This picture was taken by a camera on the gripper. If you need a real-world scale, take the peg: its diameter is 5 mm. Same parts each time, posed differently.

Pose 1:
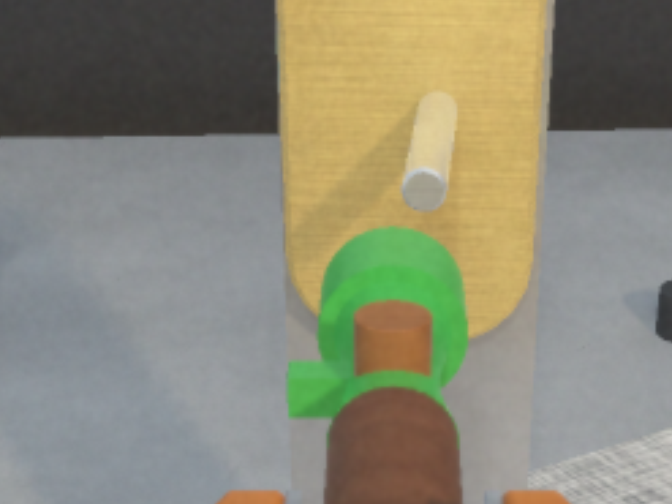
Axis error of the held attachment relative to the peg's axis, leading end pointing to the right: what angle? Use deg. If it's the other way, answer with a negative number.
-4
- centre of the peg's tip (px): [423, 191]
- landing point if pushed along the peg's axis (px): [412, 191]

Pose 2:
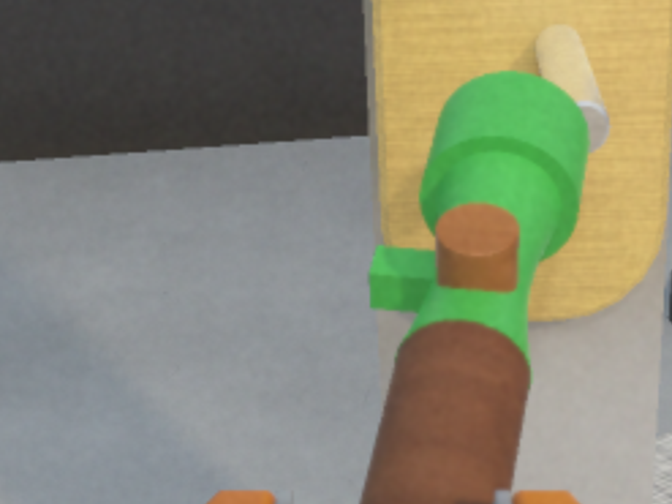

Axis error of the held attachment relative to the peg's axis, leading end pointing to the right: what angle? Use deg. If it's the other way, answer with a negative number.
14
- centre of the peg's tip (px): [583, 129]
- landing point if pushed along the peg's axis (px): [508, 115]

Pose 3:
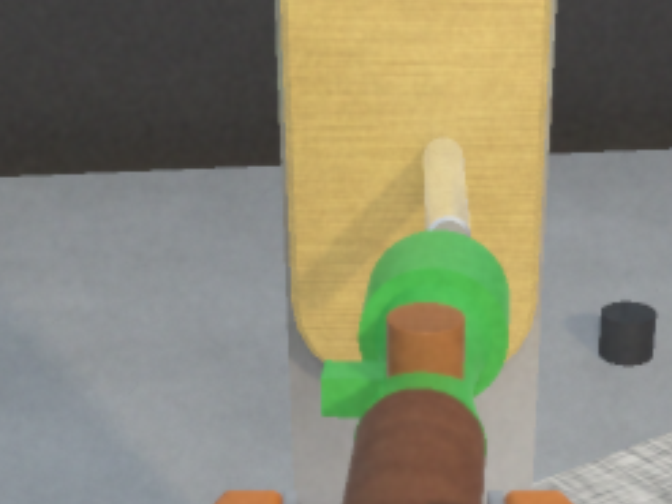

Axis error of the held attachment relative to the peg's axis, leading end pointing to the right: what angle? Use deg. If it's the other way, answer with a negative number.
4
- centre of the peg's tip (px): [448, 239]
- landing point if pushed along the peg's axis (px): [433, 201]

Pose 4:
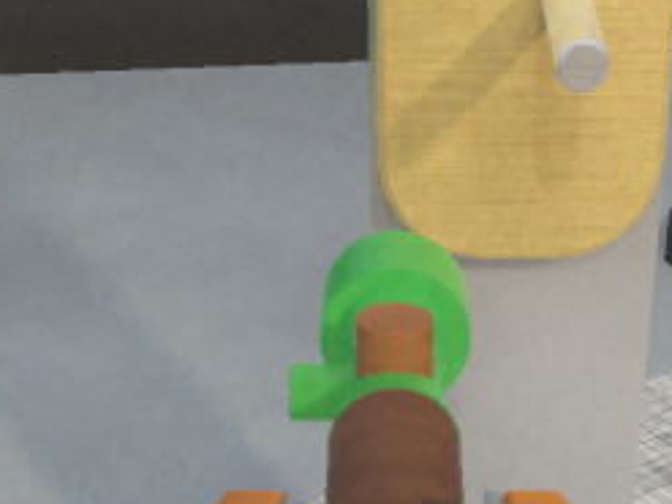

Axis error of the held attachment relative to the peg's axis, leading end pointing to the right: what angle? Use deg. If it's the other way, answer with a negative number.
-1
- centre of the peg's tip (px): [583, 67]
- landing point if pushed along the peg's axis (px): [396, 267]

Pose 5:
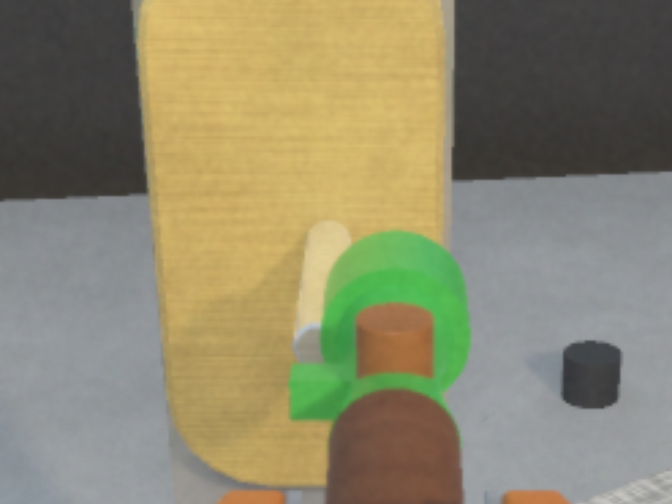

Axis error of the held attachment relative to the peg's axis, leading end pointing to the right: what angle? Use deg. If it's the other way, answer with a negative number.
0
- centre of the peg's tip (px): [318, 347]
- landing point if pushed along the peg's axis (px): [395, 297]

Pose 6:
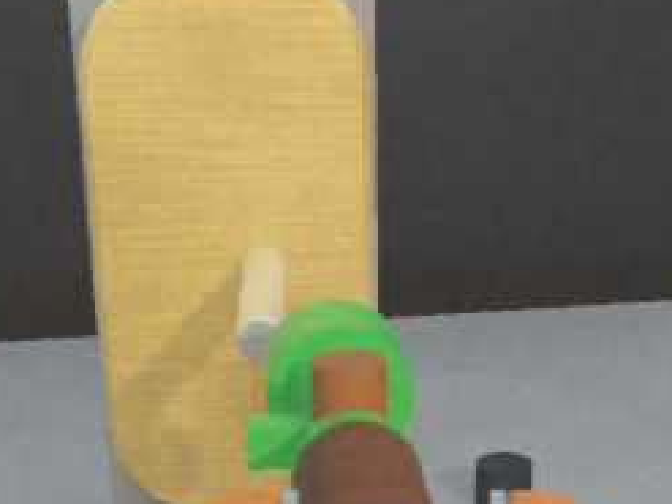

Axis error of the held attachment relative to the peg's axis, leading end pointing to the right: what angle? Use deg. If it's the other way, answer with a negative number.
-2
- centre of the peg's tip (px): [260, 341]
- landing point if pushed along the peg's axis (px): [330, 337]

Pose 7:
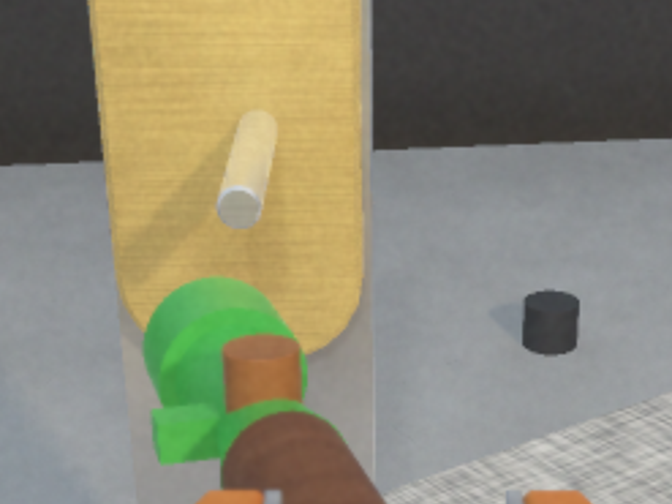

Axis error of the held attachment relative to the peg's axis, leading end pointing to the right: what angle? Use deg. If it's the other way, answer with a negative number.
-15
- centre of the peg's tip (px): [238, 208]
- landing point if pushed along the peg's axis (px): [239, 234]

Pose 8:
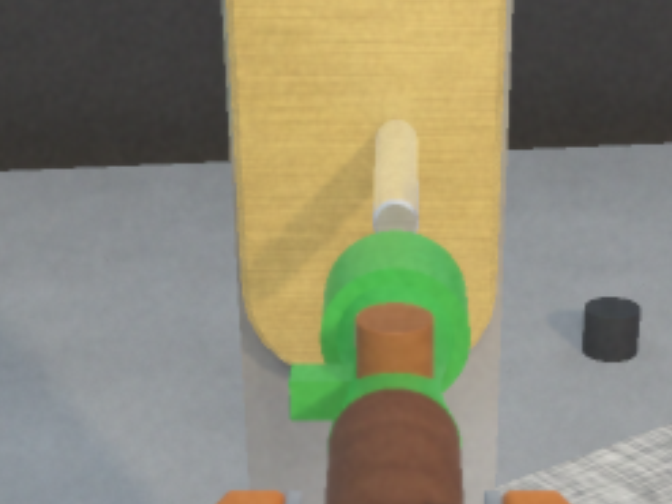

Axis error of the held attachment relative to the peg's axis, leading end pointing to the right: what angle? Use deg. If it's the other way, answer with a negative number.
0
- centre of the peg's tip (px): [396, 223]
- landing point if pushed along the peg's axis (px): [396, 223]
